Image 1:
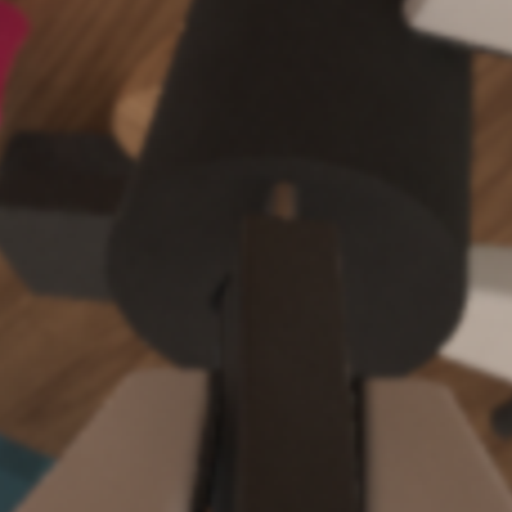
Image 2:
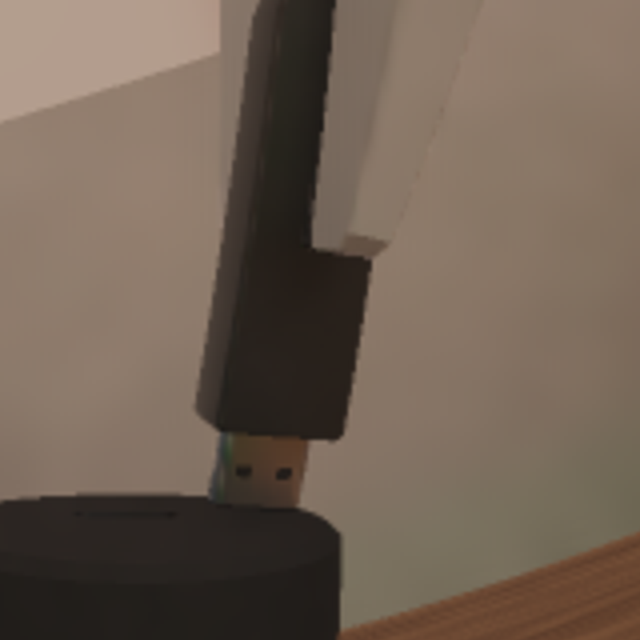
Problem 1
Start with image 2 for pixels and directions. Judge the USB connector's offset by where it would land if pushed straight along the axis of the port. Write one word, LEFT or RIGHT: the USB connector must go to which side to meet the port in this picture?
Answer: LEFT

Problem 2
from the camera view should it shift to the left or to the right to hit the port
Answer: to the left

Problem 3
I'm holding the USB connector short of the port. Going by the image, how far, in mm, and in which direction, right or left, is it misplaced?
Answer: 10.9 mm, right

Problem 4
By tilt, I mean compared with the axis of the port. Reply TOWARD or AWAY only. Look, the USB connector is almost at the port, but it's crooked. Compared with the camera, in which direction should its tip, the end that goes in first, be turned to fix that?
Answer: TOWARD

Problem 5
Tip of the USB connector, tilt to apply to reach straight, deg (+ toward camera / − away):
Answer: 5°

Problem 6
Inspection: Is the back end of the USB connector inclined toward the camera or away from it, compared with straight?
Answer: The back end is inclined 5° toward the camera.

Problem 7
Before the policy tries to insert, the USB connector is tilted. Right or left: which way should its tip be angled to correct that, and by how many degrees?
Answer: Right, 9 degrees

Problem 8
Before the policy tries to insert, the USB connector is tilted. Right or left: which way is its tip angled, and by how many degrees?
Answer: Left, 9 degrees
